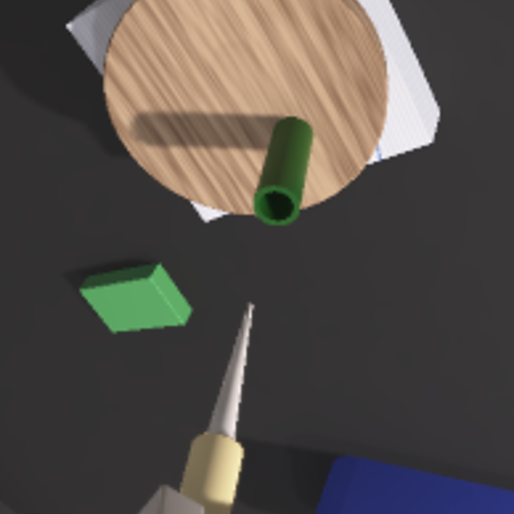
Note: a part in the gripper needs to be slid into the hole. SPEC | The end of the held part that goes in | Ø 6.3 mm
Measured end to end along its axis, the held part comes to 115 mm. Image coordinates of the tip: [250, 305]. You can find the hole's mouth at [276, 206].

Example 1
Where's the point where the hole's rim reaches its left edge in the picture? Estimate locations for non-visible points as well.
[258, 201]

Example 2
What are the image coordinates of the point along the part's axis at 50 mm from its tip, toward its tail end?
[212, 469]

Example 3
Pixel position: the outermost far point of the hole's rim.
[272, 220]

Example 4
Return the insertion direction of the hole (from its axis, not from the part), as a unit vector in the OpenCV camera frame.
[0.22, -0.75, 0.62]

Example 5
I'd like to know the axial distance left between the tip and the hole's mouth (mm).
40.8 mm

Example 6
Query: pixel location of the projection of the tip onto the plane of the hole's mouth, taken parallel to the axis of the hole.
[272, 215]

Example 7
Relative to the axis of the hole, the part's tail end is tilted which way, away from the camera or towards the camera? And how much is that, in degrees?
Away, 2°

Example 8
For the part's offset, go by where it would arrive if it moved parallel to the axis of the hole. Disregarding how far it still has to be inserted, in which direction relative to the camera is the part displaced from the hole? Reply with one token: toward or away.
away
